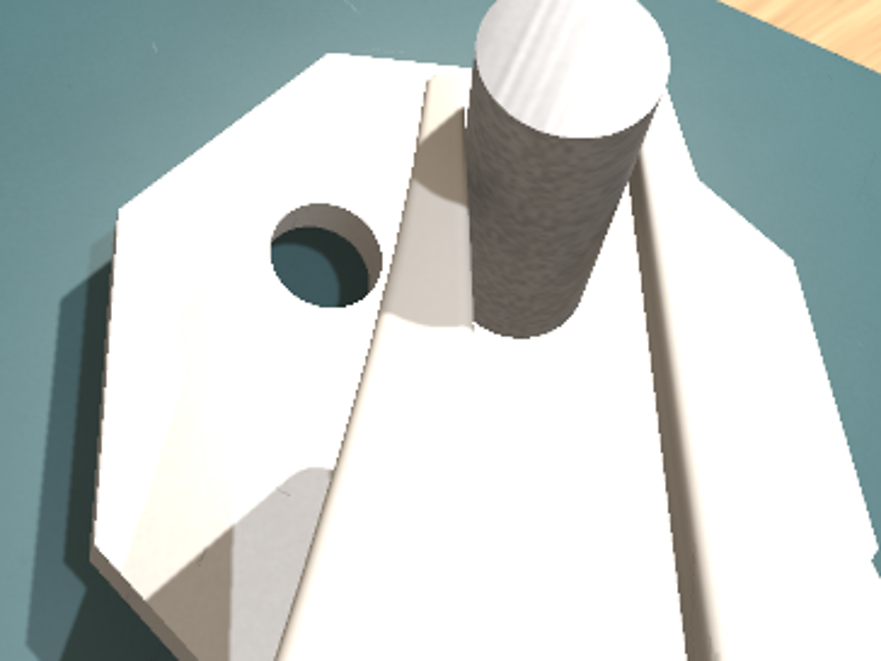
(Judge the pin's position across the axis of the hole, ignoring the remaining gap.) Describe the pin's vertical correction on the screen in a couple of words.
Move it up

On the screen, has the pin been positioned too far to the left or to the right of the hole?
It has been positioned too far to the right.

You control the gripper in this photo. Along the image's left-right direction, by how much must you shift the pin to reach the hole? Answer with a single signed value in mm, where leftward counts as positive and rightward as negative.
+12 mm

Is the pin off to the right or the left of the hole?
It's off to the right.

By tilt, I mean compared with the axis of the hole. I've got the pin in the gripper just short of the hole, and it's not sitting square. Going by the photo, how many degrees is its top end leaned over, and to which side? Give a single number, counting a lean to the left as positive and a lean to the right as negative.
15°

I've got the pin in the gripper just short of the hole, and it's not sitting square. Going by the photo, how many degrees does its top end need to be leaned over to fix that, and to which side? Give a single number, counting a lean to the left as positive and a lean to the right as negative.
-15°

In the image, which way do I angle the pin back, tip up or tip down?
Tip down

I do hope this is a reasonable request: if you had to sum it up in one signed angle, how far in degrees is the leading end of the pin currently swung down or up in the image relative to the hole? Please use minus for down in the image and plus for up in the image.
+5°
